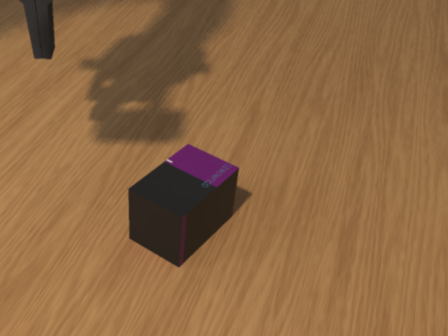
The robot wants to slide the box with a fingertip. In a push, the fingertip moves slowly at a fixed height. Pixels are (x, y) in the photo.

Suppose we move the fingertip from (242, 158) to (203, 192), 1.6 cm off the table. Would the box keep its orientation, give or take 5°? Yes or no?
Yes
